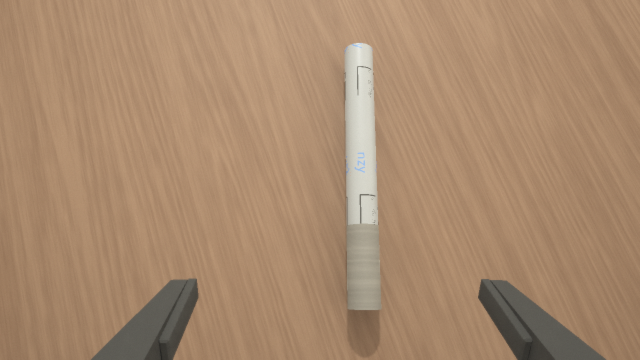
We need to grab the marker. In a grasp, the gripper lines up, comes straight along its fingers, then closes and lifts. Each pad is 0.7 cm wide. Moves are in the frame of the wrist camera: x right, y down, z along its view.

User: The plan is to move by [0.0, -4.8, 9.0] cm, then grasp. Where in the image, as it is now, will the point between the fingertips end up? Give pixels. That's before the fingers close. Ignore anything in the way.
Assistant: [330, 148]

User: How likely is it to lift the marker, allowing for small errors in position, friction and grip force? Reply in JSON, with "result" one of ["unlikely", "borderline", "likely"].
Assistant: {"result": "borderline"}

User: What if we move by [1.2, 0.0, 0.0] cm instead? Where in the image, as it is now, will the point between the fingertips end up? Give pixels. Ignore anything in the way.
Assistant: [381, 287]

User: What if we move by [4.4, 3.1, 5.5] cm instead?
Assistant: [435, 325]

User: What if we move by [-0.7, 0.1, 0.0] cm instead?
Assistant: [316, 292]
